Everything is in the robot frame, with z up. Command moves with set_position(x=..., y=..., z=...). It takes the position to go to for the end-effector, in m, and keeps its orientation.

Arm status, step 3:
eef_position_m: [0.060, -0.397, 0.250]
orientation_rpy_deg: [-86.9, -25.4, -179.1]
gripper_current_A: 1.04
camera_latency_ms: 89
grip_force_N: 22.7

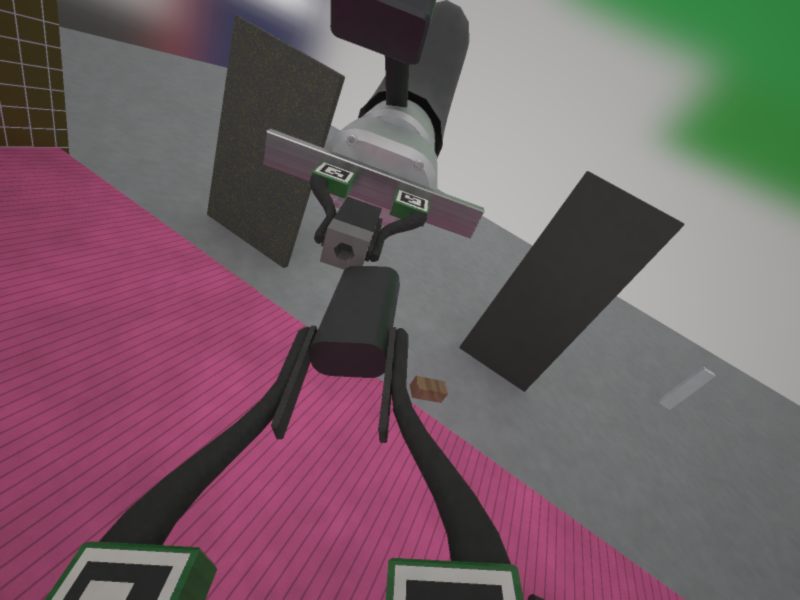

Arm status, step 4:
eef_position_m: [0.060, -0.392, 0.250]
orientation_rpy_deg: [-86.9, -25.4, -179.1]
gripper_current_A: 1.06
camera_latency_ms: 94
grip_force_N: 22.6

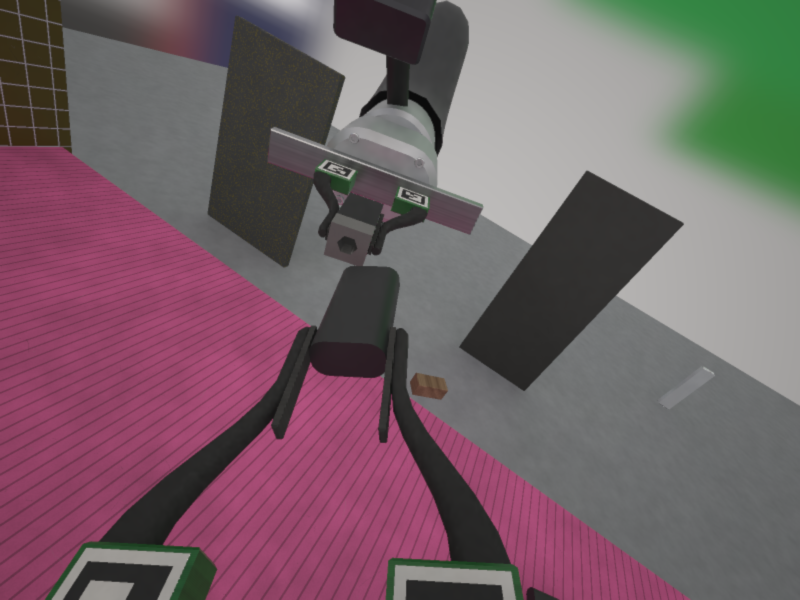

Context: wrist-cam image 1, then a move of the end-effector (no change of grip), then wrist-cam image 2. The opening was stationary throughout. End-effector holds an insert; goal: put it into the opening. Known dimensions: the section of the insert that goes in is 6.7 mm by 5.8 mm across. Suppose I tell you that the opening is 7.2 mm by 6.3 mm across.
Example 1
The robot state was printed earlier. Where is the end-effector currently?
[0.060, -0.392, 0.250]
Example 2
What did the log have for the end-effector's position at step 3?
[0.060, -0.397, 0.250]
